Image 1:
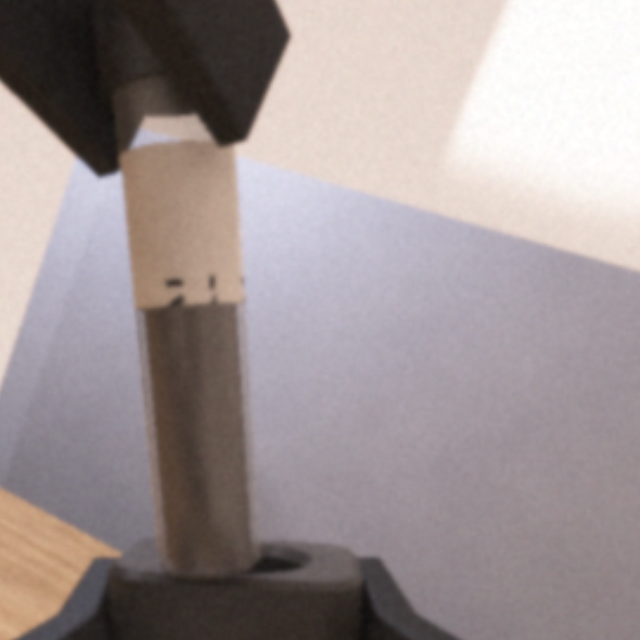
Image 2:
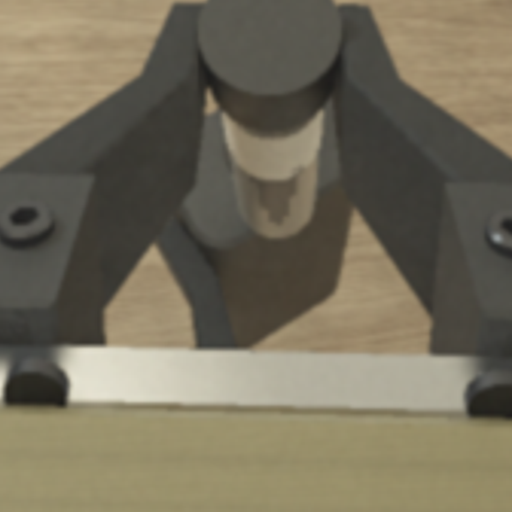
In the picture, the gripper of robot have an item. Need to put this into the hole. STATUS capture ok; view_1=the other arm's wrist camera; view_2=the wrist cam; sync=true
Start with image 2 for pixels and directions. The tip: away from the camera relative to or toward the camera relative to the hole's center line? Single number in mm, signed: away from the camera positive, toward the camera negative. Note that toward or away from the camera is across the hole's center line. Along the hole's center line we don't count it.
-12.4

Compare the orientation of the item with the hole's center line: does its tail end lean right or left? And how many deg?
1° left

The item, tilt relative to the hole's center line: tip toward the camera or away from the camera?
away

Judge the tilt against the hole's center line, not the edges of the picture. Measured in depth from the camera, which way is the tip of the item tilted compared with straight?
Away from the camera
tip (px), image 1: (210, 563)
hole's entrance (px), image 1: (252, 556)
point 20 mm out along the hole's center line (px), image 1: (256, 443)
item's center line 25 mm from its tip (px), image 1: (198, 408)
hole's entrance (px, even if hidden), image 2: (271, 148)
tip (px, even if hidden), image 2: (276, 200)
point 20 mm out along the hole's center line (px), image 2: (272, 104)
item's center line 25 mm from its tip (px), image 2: (274, 161)
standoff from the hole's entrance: 1.3 mm
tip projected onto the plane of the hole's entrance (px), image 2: (276, 202)
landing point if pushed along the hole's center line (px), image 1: (210, 571)

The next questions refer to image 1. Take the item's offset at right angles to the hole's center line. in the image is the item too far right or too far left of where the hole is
too far left

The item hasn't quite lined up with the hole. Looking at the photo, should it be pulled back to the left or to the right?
It should be pulled back to the right.
